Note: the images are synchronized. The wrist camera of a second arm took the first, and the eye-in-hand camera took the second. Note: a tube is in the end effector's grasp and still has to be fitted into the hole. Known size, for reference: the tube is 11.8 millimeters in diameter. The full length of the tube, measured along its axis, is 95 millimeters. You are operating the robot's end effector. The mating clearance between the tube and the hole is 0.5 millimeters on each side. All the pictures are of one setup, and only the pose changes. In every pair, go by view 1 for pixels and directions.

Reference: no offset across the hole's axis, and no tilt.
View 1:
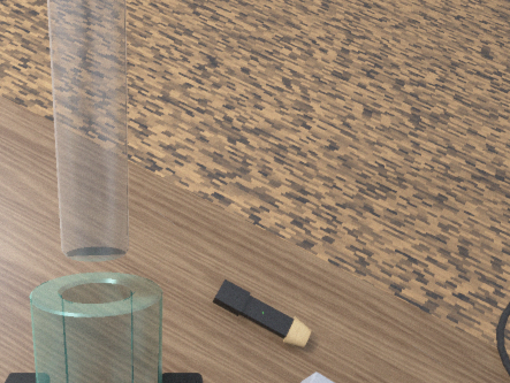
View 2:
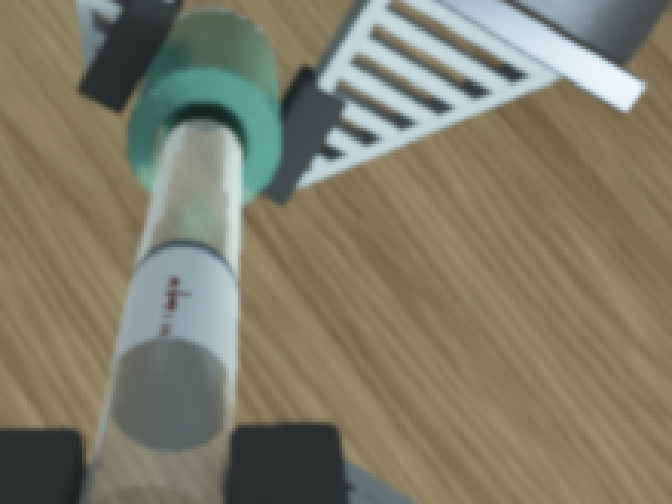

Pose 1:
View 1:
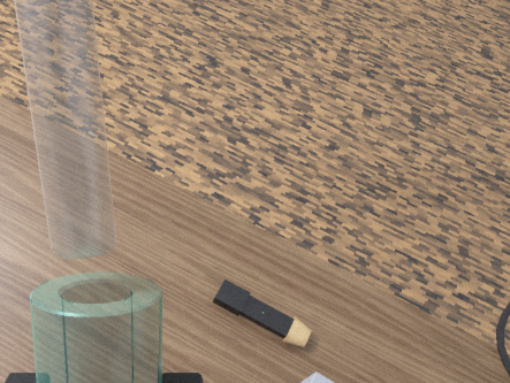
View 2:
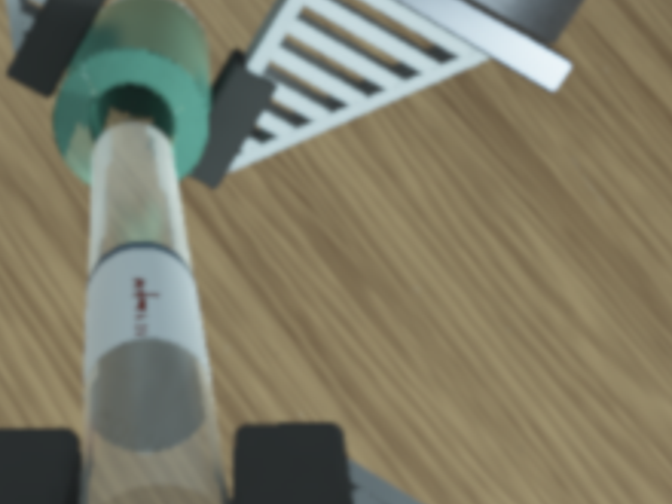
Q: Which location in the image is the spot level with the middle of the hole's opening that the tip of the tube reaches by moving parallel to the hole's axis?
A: [86, 286]
